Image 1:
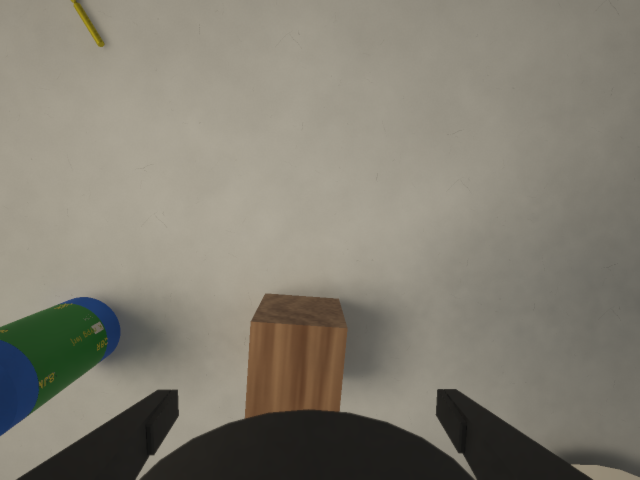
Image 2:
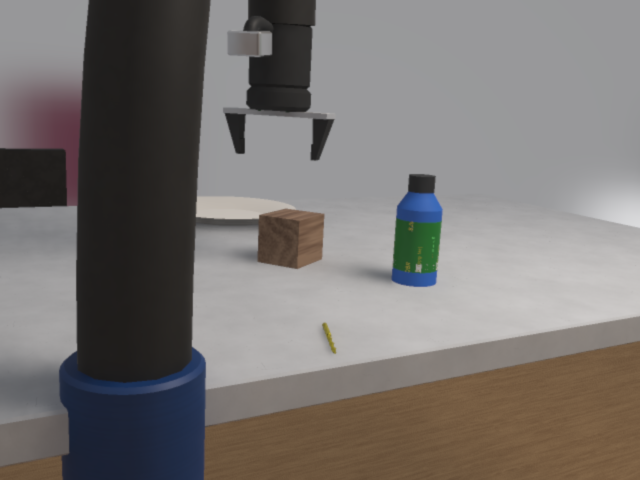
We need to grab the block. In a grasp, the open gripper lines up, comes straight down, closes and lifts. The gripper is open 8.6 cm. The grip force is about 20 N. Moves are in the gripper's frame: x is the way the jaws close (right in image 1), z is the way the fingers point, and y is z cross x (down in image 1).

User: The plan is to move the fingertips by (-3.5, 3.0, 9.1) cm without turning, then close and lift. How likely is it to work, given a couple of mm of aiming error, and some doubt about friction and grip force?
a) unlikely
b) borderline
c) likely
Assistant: a
